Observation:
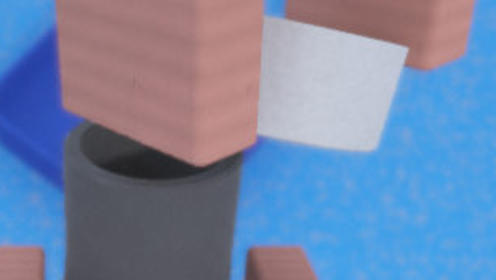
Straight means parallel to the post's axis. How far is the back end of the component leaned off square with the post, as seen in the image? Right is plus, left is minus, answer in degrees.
9°

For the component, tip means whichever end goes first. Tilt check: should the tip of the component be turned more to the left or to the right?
right

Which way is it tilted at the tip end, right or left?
left

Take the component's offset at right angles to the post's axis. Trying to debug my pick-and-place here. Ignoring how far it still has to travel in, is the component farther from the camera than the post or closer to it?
Closer

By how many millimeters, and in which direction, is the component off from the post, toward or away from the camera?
4.8 mm toward the camera

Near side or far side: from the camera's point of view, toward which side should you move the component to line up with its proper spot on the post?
Far side

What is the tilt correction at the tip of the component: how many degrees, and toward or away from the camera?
19° away from the camera

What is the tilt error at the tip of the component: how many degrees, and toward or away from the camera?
19° toward the camera

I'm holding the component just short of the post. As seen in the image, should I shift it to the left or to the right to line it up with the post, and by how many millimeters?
To the left, 11.5 mm

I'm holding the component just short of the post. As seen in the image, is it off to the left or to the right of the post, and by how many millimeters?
To the right, 11.5 mm

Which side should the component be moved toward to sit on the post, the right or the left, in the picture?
left
